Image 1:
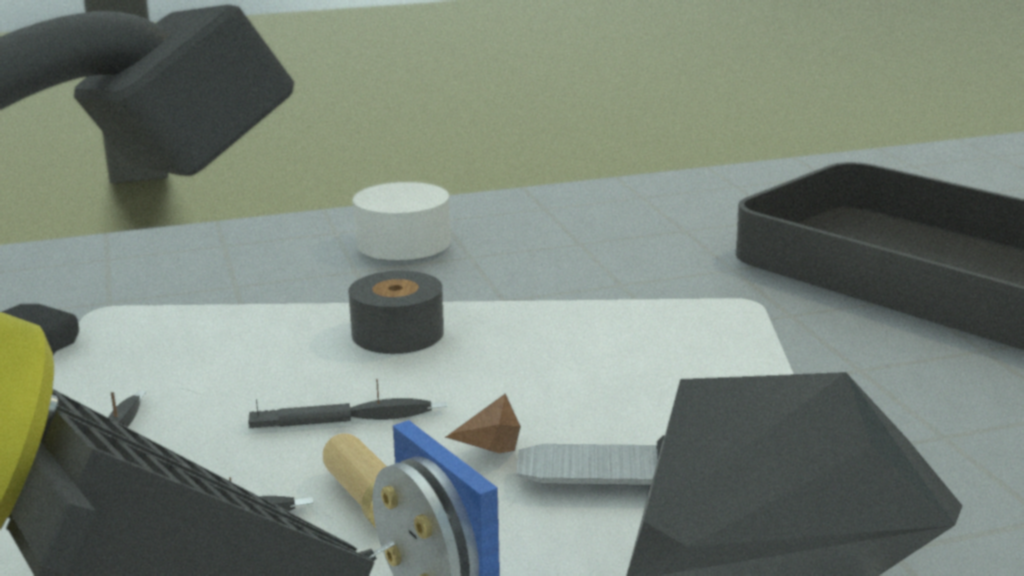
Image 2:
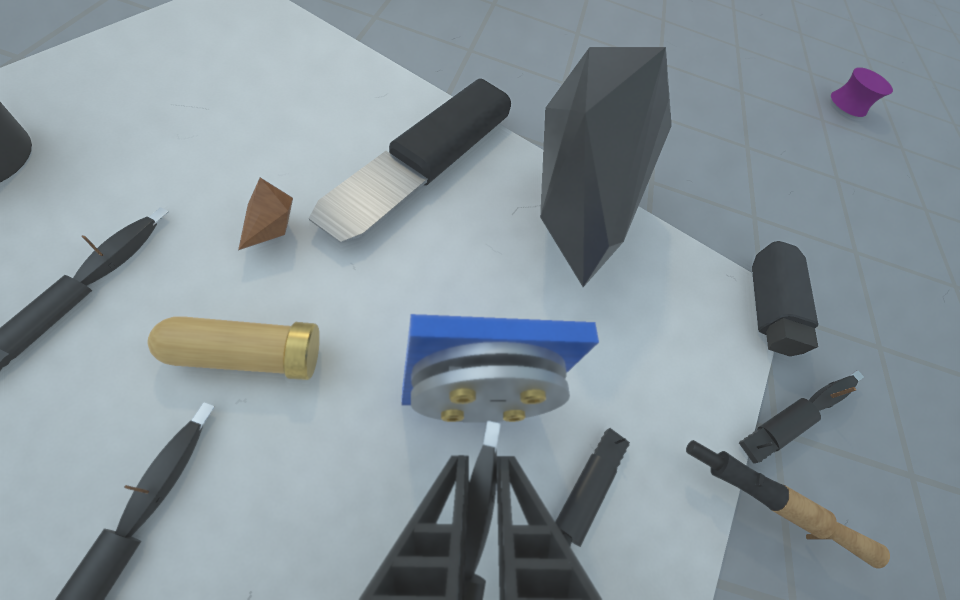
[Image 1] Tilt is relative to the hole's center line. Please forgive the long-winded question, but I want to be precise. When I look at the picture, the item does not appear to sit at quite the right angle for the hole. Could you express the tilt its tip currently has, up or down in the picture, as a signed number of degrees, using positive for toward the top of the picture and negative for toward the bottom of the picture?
+9°
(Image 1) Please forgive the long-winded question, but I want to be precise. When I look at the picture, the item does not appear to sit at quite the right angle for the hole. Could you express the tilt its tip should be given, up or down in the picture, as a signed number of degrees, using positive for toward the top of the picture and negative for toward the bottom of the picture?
-9°
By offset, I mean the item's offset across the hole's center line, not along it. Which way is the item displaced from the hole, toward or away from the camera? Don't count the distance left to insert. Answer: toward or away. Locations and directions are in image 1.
away
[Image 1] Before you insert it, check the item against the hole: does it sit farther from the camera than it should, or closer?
Farther
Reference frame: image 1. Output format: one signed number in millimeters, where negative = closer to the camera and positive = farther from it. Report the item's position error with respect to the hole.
1.5
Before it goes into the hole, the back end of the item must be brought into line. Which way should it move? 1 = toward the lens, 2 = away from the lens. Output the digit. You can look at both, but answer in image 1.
1
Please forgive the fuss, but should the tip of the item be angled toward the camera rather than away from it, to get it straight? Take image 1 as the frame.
No
